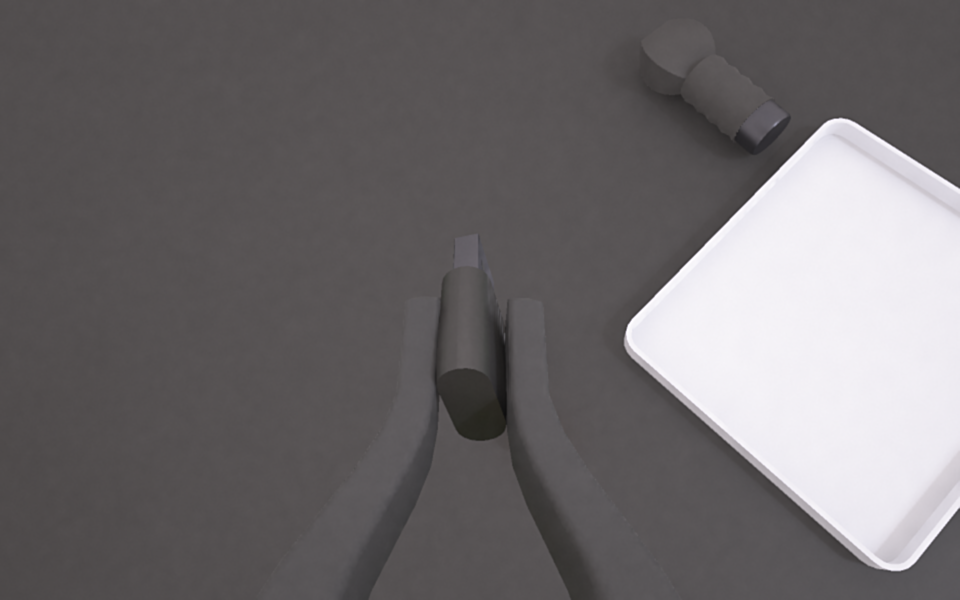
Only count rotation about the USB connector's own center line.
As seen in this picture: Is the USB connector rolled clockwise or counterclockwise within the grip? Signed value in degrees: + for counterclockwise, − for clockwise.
15
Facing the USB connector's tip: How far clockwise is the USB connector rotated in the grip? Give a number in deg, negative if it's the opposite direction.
15
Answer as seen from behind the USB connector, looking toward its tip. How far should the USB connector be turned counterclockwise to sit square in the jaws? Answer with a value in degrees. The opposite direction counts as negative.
-15
